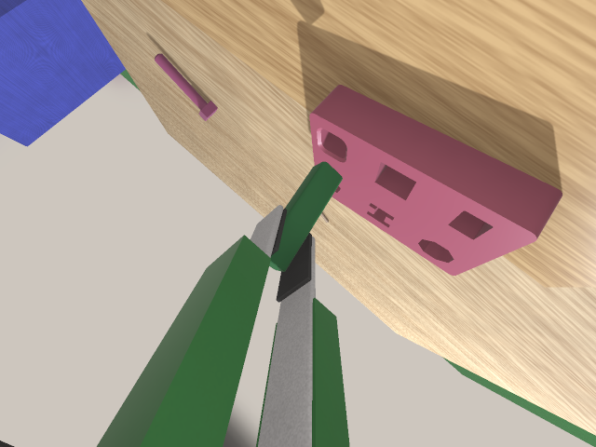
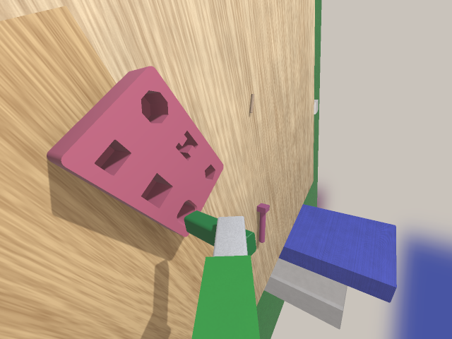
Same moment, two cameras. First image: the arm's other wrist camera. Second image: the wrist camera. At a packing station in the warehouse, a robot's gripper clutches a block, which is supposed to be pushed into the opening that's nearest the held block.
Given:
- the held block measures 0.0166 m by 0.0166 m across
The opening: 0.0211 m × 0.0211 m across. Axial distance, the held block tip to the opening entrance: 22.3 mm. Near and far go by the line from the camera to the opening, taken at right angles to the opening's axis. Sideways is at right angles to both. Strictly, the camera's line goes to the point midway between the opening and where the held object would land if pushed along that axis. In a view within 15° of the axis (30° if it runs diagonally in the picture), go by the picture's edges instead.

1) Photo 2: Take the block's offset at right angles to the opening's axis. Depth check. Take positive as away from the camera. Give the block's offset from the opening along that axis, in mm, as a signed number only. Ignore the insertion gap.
-15
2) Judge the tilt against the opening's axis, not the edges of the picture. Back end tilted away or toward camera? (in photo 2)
toward
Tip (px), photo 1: (327, 172)
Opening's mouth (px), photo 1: (331, 145)
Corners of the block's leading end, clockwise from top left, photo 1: (312, 167), (325, 160), (343, 178), (329, 183)
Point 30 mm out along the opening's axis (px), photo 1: (303, 176)
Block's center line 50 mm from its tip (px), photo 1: (284, 238)
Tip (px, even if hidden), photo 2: (192, 221)
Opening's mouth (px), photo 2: (187, 213)
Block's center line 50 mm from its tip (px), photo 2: (231, 239)
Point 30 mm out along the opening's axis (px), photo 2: (209, 221)
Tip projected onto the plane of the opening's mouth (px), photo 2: (176, 214)
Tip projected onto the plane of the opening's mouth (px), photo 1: (349, 148)
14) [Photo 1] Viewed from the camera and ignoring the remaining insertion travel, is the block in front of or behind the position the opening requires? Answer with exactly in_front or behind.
in_front
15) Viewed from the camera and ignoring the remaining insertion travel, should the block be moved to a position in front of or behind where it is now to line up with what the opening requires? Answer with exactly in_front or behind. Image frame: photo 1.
behind
